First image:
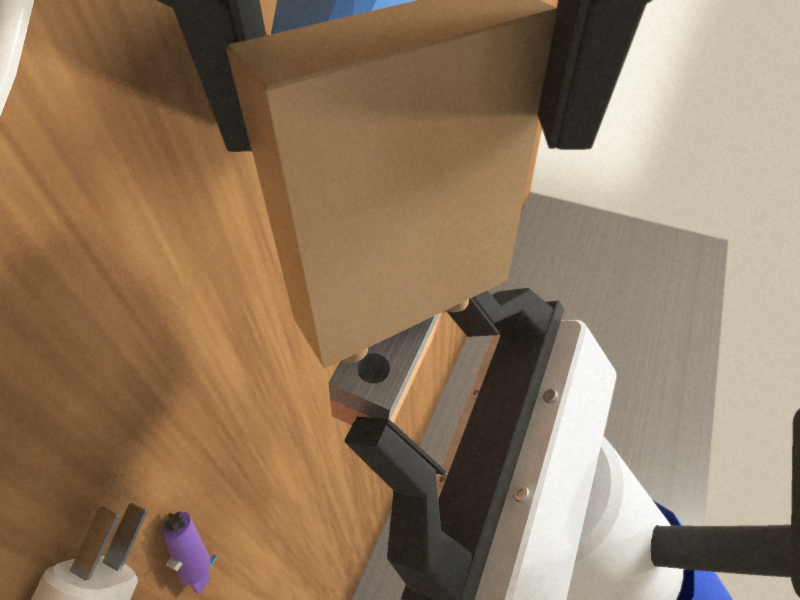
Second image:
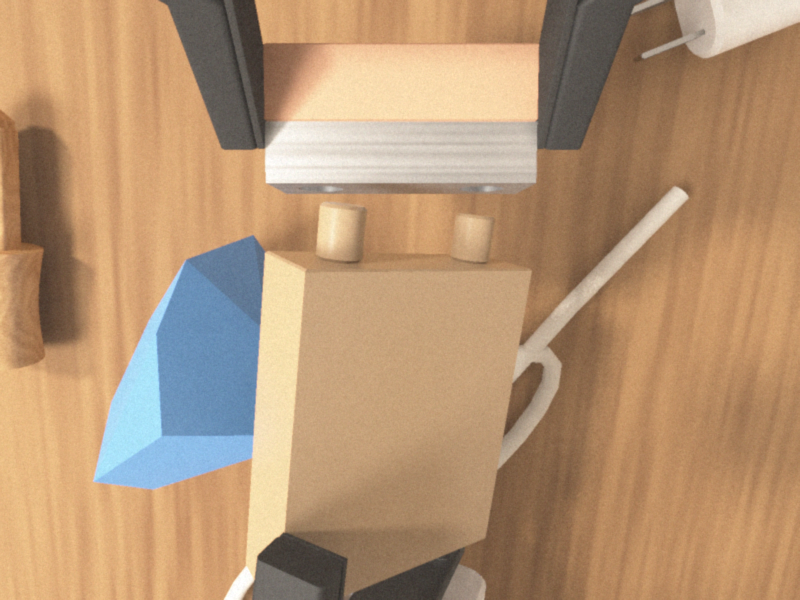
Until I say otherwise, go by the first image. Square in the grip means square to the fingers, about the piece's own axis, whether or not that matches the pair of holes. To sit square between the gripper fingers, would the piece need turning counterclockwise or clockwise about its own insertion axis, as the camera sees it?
Clockwise
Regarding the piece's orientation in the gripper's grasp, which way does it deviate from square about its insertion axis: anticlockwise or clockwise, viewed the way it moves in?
Anticlockwise
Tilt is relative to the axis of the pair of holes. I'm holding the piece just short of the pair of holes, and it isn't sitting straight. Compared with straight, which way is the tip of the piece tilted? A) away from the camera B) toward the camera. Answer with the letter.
B
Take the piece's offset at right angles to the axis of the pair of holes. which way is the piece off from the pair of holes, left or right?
right
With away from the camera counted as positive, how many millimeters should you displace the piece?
3.5 mm
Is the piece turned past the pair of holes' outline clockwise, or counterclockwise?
clockwise
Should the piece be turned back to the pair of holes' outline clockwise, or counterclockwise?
counterclockwise
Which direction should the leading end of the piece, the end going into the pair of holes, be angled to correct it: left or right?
left
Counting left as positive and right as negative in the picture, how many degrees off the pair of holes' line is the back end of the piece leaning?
6°
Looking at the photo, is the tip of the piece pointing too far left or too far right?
It's pointing too far right.
